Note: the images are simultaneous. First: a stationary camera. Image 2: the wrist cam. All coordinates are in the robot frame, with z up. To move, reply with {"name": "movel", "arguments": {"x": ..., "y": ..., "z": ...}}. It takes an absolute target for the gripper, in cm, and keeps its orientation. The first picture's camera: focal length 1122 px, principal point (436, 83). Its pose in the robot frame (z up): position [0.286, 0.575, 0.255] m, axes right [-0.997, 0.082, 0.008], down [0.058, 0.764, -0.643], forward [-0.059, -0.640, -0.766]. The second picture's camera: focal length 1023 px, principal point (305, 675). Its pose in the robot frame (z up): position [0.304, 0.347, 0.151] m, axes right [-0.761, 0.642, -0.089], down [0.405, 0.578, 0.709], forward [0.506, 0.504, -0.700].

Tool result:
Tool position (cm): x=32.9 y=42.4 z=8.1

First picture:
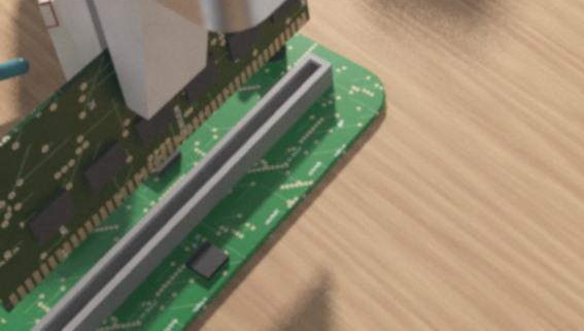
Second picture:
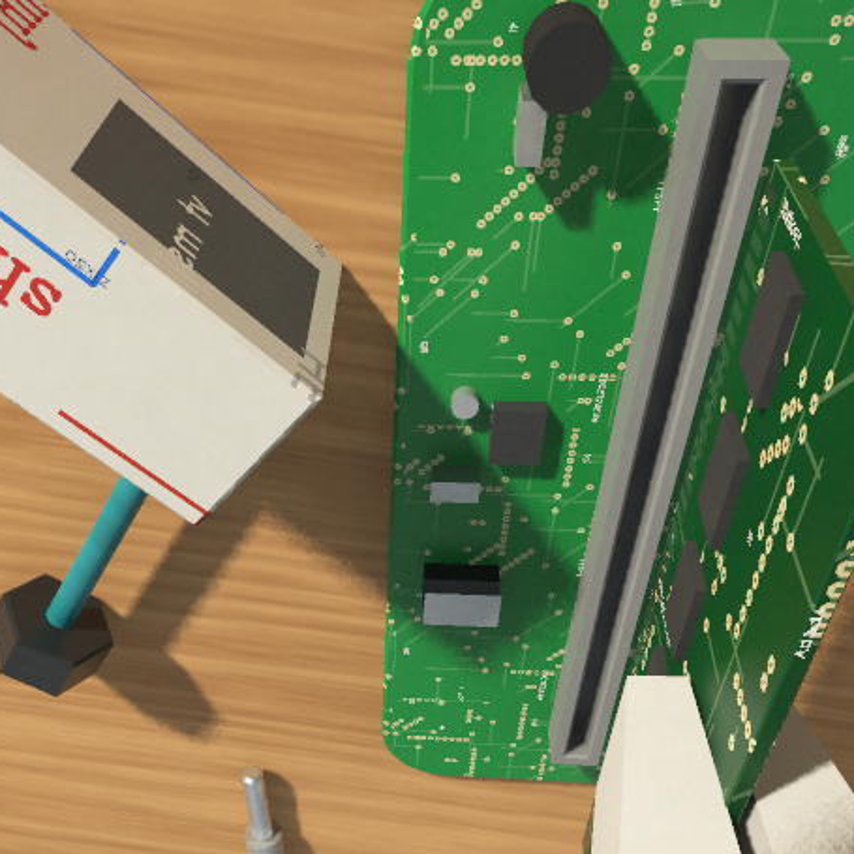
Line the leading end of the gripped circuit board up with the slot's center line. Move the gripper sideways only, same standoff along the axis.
{"name": "movel", "arguments": {"x": 32.9, "y": 42.4, "z": 8.1}}
